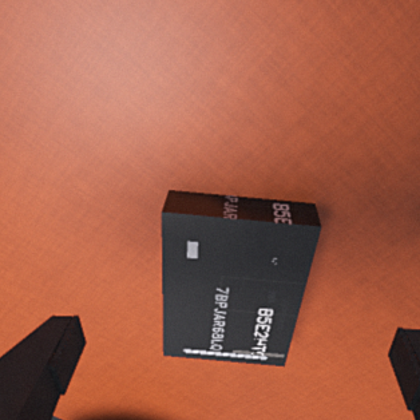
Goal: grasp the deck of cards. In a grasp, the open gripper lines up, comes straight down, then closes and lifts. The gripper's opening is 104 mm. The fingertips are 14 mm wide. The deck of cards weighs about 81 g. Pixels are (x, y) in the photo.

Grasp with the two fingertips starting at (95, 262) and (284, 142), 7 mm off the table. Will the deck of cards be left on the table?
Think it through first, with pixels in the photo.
Way in: clear.
The fingers overlap it by 11 mm from their tips.
They meet a corner or a slope.
That's too steep for friction to hold.
Answer: Yes
